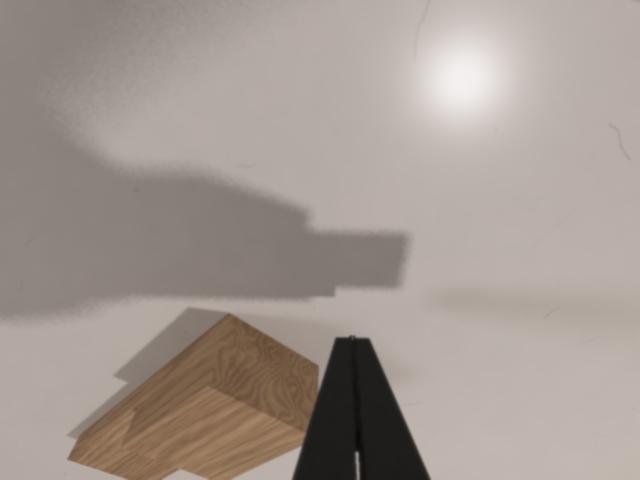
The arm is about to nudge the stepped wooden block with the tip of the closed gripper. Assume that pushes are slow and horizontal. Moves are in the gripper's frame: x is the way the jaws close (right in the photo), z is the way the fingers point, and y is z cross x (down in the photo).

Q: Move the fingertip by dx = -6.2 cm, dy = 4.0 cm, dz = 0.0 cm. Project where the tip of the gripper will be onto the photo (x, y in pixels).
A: (198, 402)

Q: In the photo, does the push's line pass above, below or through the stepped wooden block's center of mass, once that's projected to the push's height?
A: Above it

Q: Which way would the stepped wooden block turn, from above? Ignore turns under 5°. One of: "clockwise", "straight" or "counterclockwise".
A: counterclockwise

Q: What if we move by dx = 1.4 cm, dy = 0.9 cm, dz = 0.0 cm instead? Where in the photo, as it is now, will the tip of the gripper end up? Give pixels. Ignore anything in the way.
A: (388, 363)

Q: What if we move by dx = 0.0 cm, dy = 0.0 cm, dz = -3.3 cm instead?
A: (356, 443)

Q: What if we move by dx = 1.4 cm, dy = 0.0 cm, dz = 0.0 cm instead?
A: (390, 347)

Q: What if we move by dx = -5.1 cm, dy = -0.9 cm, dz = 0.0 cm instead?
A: (203, 325)
